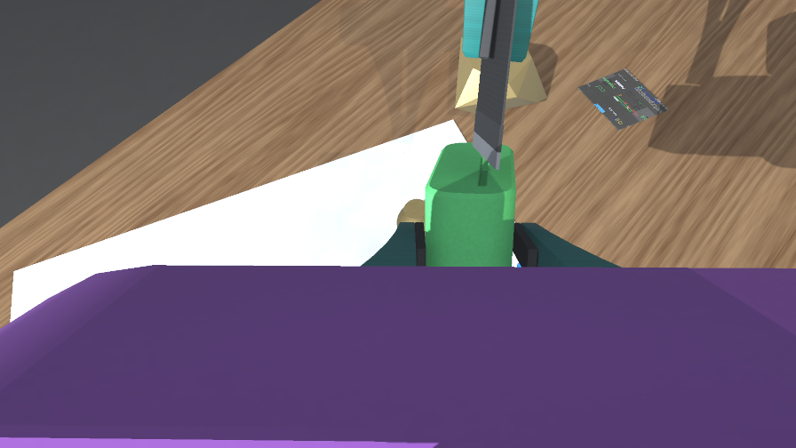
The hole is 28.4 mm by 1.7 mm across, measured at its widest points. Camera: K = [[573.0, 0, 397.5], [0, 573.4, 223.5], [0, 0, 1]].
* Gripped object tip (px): [484, 156]
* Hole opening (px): [484, 169]
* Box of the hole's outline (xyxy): [478, 155, 489, 185]
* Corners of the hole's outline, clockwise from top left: [482, 155], [489, 155], [486, 185], [478, 185]
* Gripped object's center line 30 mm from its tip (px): [497, 29]
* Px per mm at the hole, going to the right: 4.2
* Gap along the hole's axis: 2.1 mm
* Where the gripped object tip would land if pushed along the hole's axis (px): [484, 164]

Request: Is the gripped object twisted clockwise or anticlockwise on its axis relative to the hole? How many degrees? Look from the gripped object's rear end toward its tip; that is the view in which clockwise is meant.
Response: Anticlockwise, 13.6°

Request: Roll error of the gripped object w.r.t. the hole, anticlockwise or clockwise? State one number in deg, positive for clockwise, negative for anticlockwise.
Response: -13.6

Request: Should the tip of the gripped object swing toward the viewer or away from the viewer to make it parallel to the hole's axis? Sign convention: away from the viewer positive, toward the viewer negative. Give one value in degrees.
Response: 1.7

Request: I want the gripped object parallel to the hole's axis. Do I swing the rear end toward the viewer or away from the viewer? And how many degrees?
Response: Toward, 1.7°

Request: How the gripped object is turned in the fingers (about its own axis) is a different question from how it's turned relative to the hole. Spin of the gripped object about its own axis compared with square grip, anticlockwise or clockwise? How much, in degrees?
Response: Anticlockwise, 13.4°

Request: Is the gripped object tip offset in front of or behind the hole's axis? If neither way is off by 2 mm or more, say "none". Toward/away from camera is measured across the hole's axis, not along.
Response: Behind

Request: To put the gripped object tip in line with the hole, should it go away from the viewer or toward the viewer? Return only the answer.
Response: Toward

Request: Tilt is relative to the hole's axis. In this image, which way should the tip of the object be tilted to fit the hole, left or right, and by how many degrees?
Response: Right, 3.8 degrees

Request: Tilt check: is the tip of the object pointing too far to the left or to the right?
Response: left
